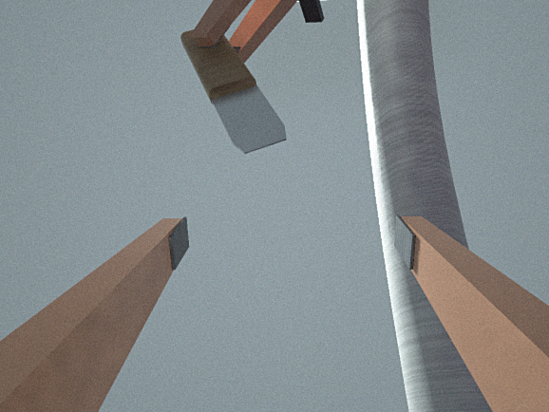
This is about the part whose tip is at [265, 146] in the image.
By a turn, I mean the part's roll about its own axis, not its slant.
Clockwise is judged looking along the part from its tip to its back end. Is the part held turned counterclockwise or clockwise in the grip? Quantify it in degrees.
clockwise, 16°

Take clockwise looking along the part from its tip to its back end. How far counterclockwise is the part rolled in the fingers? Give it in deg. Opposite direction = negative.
-16
